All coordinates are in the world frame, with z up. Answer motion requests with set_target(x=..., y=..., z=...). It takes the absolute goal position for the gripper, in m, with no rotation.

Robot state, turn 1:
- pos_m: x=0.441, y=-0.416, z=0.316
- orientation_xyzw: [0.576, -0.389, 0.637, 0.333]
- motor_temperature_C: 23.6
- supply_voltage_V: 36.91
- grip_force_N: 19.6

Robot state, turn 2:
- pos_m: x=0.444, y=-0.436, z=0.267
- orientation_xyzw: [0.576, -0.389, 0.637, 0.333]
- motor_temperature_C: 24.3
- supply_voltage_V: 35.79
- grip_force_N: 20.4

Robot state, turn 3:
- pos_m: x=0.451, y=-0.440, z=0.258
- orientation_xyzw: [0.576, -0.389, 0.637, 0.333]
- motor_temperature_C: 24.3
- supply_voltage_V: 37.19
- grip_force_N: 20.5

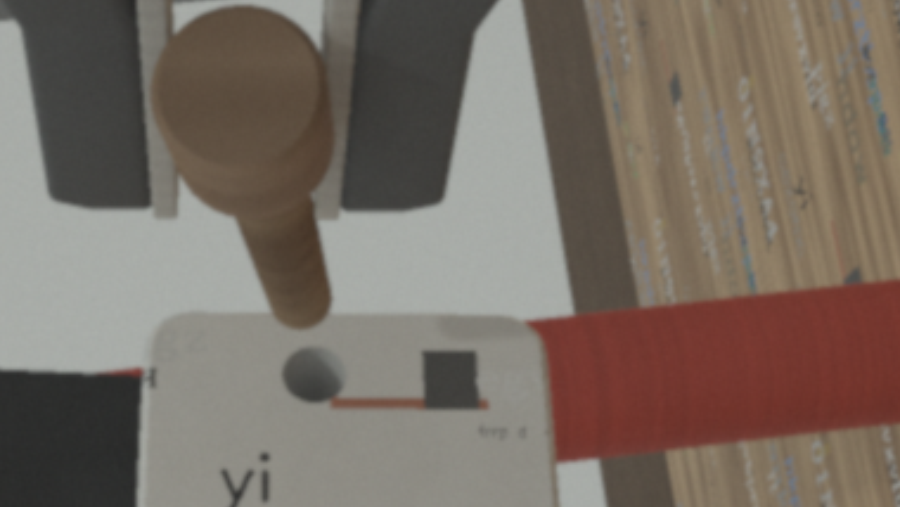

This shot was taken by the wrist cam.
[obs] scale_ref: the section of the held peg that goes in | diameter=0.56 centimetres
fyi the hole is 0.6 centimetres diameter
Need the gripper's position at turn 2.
x=0.444, y=-0.436, z=0.267
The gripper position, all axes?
x=0.451, y=-0.440, z=0.258
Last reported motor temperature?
24.3 C
